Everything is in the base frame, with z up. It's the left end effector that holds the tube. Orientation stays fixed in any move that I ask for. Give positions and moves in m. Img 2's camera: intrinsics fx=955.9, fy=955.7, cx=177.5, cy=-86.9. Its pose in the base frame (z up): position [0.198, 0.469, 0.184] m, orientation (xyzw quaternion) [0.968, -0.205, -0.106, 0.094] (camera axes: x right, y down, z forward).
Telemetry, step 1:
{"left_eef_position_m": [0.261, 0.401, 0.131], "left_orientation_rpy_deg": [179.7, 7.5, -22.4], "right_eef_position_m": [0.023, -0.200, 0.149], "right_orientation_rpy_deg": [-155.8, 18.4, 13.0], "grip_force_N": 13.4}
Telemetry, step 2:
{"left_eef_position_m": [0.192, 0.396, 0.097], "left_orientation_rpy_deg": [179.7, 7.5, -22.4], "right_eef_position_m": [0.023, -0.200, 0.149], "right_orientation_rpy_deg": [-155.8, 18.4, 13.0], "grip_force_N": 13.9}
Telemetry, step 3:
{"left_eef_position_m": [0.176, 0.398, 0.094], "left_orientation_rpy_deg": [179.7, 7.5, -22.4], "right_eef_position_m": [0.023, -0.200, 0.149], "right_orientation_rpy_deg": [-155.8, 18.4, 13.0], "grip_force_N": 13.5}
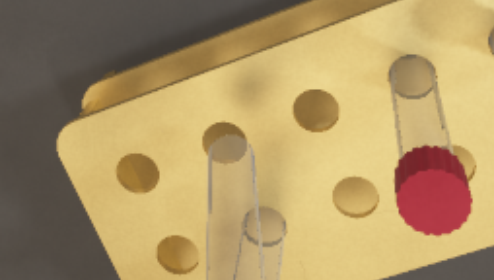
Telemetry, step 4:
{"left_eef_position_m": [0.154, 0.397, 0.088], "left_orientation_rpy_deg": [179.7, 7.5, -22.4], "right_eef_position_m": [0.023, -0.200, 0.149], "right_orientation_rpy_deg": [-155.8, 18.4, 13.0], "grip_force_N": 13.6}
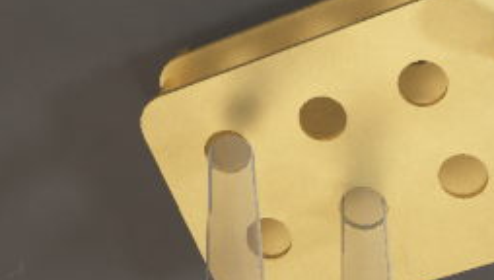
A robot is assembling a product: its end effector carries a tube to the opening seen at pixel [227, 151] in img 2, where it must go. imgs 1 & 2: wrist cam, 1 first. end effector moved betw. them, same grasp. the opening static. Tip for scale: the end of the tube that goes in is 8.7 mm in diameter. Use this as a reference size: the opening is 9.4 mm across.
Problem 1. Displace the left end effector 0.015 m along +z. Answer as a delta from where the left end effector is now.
[0.000, 0.000, 0.015]
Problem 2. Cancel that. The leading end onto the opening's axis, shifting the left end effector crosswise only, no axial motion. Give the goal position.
[0.151, 0.394, 0.088]
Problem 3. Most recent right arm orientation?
[-155.8, 18.4, 13.0]
